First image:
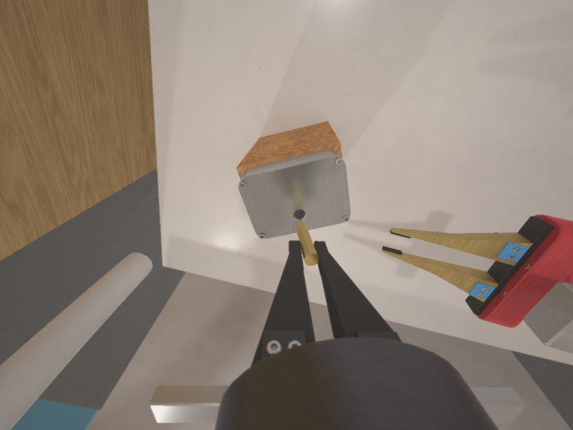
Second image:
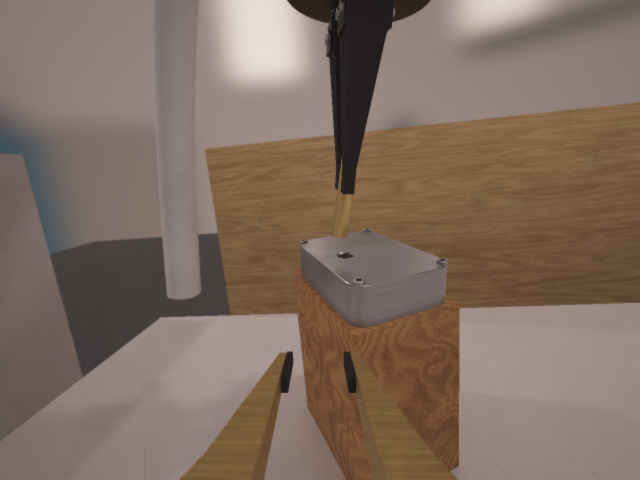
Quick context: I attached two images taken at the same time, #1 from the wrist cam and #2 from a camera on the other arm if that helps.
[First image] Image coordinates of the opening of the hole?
(299, 214)
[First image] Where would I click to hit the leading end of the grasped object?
(300, 226)
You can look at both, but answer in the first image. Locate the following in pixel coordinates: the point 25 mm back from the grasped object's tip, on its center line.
(305, 239)
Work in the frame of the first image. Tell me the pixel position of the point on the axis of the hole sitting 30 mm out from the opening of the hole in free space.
(302, 233)
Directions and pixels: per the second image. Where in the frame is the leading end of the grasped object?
(339, 235)
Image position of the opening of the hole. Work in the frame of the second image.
(345, 255)
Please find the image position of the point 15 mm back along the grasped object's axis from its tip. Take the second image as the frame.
(342, 214)
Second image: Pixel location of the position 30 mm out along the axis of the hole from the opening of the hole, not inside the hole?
(344, 212)
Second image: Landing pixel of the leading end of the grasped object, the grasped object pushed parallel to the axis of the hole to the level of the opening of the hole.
(340, 255)
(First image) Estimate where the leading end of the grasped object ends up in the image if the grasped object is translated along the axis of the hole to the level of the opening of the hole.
(299, 218)
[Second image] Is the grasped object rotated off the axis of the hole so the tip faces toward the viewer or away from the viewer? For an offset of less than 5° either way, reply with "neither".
neither
